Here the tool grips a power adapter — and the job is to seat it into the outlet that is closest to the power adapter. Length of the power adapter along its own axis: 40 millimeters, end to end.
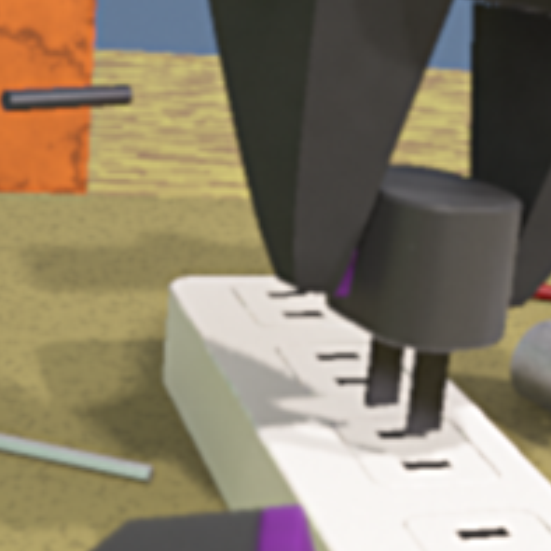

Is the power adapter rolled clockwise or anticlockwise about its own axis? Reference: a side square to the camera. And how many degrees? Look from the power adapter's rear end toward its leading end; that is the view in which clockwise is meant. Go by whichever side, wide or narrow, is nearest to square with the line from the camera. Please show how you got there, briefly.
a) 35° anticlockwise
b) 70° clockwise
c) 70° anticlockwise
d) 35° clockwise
Across its leading end, its midline runs from [385, 421] to [417, 417]
Square to the camera, that would run from [382, 417] to [420, 421]
So it's rolled about 35° anticlockwise
So: a
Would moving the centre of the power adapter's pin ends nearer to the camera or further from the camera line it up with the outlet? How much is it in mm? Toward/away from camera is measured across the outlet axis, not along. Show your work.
Leading end at [401, 419], outlet at [413, 449]
Gap along the axis ≈ 5.4 mm
Pushed straight in, it lands at [398, 449]
Its miss has a component of 2.1 px nearer to the camera
Scale that way ≈ 2.4 px/mm
Offset = 2.1 / 2.4 = 0.9 mm
So: further, 0.9 mm
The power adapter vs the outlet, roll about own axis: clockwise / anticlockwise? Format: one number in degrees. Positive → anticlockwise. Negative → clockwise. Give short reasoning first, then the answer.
Across its leading end, its midline runs from [385, 421] to [417, 417]
Matched to the outlet, that would run from [383, 419] to [419, 418]
So it's rolled about 13° anticlockwise
So: 13
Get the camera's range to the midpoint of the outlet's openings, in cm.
26.0 cm
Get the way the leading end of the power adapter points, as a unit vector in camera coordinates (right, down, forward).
[-0.12, 0.96, 0.25]
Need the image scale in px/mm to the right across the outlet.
6.0
